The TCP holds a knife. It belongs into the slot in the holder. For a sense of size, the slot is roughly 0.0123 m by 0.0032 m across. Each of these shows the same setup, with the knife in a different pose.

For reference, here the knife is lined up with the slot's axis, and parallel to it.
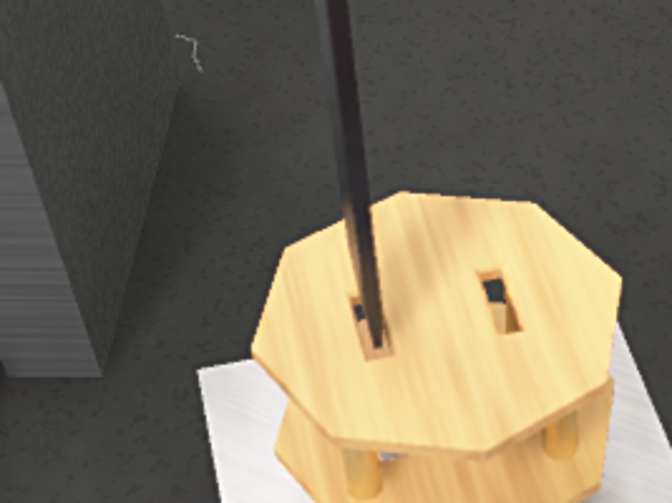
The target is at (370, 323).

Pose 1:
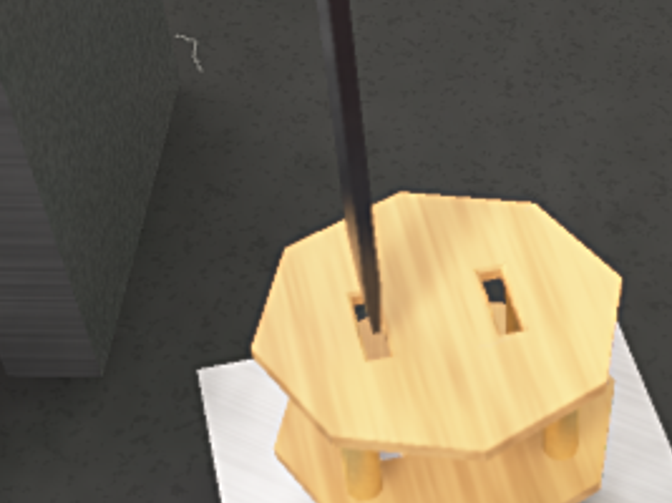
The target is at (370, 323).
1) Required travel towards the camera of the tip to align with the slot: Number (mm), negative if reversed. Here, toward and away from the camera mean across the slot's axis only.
0.3

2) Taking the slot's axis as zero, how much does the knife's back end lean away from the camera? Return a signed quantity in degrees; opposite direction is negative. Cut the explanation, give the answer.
0

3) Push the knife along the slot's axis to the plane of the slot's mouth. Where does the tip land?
(371, 322)

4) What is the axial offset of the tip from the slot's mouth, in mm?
2.8

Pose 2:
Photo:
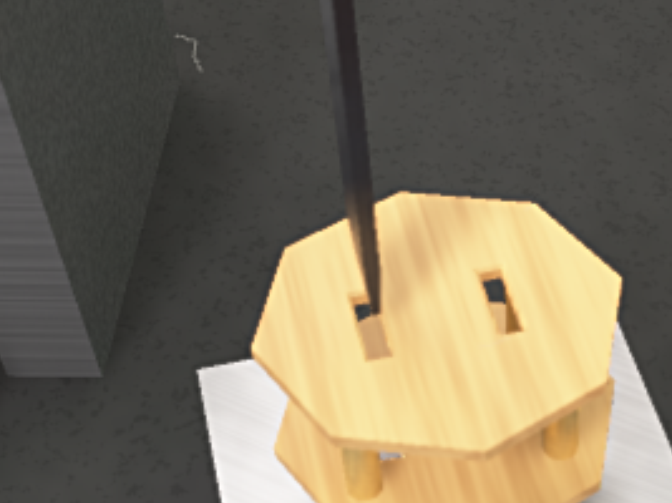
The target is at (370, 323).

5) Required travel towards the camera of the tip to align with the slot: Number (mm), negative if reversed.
2.9

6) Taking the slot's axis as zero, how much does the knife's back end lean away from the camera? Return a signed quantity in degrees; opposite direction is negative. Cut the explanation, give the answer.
-3

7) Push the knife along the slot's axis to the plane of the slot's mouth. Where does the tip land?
(371, 308)

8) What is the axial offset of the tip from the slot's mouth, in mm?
3.7

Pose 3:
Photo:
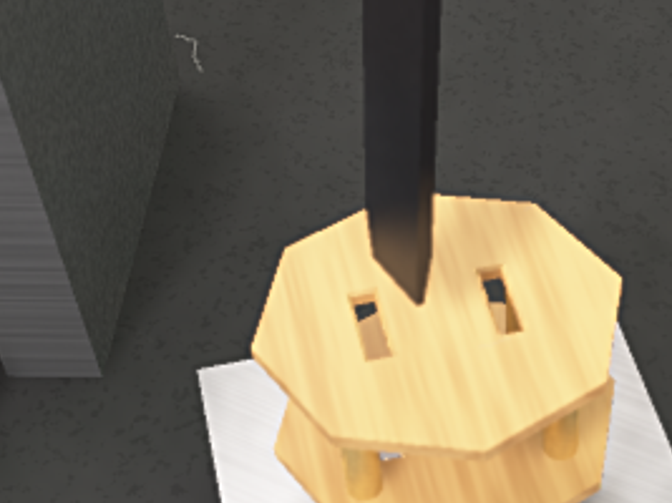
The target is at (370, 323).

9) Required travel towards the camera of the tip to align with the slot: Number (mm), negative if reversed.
-1.8

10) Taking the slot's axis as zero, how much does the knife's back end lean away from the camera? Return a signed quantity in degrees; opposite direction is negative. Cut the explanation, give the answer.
-3

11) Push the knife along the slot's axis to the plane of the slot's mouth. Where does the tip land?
(402, 330)

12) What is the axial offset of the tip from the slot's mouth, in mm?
8.7

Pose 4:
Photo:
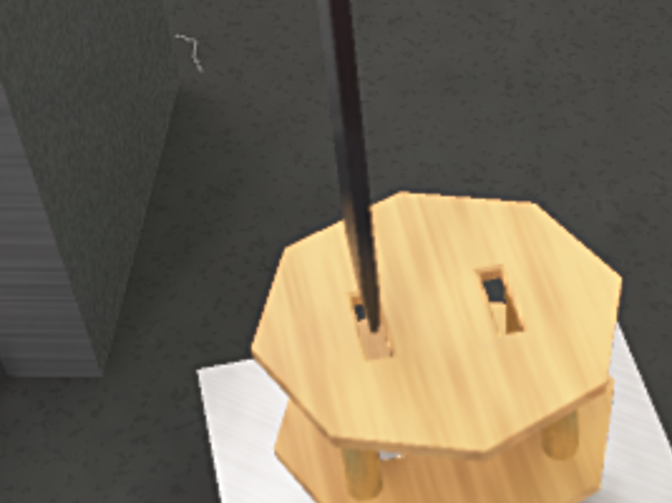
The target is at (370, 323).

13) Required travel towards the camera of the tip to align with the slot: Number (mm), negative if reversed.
0.1

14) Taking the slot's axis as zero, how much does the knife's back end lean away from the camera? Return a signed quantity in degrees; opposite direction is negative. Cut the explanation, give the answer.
0

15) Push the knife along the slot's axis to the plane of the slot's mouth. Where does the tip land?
(369, 323)

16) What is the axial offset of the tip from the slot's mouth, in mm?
3.1

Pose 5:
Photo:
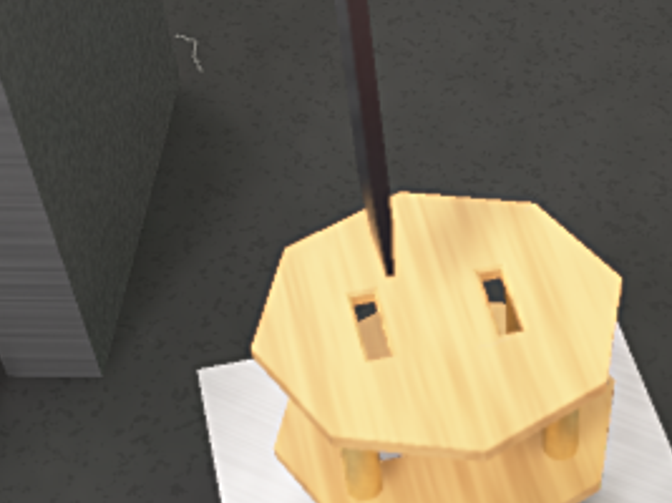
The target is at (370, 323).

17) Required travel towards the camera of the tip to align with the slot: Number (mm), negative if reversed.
-1.2

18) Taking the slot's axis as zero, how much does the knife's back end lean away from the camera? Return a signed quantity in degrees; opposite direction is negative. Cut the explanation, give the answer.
9

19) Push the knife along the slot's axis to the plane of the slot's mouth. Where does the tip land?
(390, 328)

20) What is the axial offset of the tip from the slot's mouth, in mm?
12.6

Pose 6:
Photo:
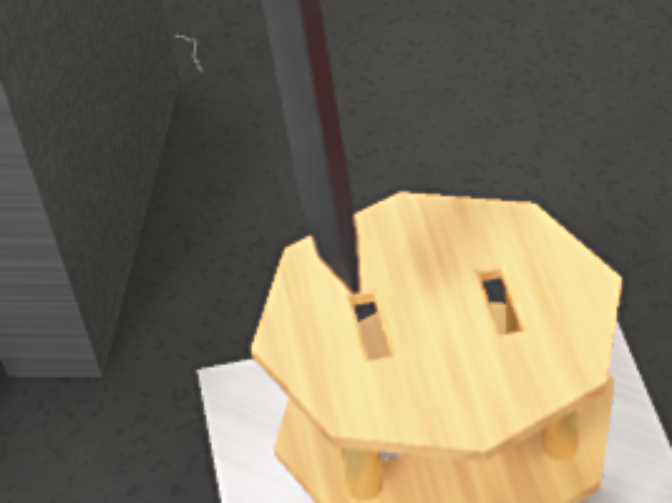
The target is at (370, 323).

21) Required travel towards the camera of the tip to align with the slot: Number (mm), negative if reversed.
-8.6

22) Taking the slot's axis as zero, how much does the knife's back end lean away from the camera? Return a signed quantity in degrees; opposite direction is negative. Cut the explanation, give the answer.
10

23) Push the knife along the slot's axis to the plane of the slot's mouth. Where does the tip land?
(353, 373)

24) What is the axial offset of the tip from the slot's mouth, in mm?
16.9

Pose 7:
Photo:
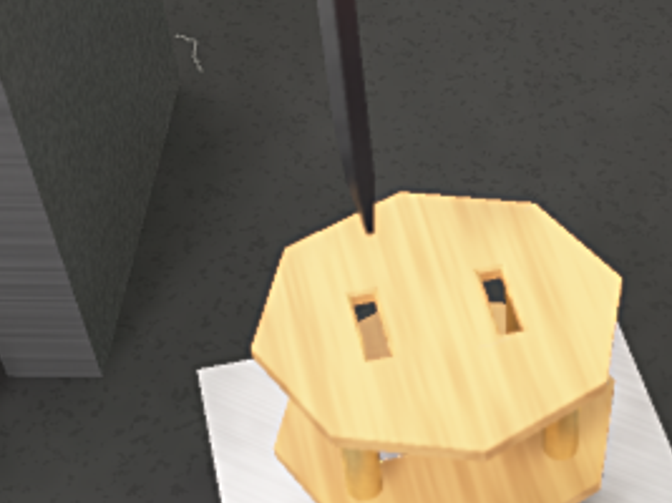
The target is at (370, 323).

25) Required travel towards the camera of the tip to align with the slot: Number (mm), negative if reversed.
-4.1

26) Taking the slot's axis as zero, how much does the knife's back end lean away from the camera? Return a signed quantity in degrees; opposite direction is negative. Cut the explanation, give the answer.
0

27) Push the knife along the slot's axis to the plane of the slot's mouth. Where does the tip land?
(377, 345)

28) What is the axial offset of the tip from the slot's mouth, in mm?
22.8
